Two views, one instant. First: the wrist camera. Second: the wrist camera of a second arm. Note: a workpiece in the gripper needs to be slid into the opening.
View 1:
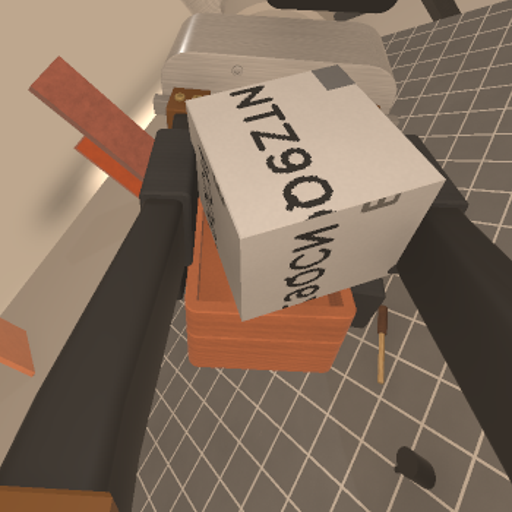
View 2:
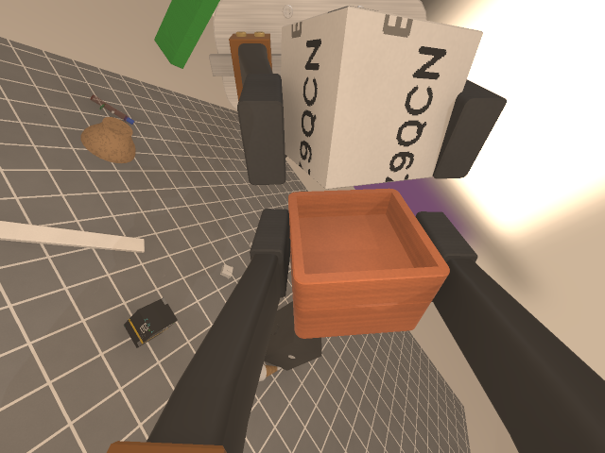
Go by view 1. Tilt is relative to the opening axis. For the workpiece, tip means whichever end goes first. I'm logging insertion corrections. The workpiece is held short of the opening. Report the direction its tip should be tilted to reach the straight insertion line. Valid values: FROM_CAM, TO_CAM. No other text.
TO_CAM
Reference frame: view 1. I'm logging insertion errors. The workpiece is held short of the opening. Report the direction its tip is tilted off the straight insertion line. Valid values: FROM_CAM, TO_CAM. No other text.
FROM_CAM
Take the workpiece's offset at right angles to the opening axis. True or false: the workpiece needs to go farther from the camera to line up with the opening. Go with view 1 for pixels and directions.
True
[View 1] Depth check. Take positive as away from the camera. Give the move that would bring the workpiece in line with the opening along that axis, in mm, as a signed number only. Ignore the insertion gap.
+9.8
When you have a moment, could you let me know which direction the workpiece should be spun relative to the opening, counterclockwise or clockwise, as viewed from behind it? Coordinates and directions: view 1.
Clockwise
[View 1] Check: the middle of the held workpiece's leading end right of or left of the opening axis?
right
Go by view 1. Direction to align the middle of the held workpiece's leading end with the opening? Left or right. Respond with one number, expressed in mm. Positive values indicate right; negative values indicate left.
-5.0
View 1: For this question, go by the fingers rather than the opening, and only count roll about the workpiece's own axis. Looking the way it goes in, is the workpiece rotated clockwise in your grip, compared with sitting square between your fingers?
No
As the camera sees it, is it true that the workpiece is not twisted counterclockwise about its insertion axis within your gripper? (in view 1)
No
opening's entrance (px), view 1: (264, 245)
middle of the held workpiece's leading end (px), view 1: (285, 232)
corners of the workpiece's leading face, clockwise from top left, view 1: (199, 198), (317, 165), (389, 275), (241, 322)
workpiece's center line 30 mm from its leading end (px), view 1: (296, 151)
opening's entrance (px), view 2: (356, 225)
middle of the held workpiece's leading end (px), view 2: (348, 162)
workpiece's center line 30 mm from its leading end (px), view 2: (367, 51)
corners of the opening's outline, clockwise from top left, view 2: (296, 195), (391, 192), (438, 266), (304, 274)
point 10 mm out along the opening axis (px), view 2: (361, 202)
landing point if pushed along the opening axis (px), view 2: (342, 207)
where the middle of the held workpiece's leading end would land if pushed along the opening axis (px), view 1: (276, 275)
